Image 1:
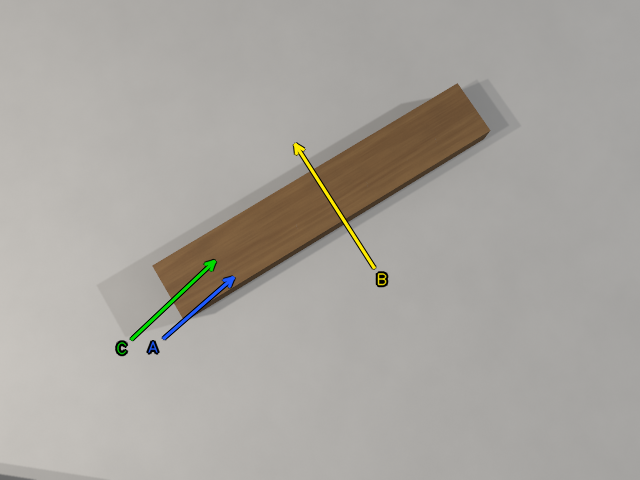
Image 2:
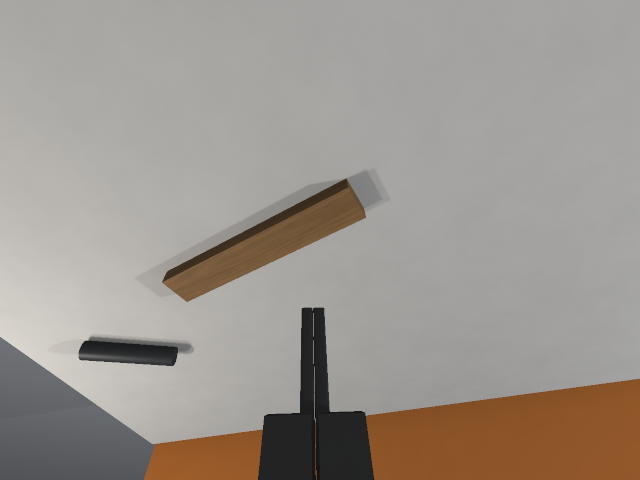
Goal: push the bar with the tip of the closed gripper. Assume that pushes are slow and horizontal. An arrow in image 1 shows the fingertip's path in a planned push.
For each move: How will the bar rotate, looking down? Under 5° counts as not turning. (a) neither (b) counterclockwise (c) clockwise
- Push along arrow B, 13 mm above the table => b
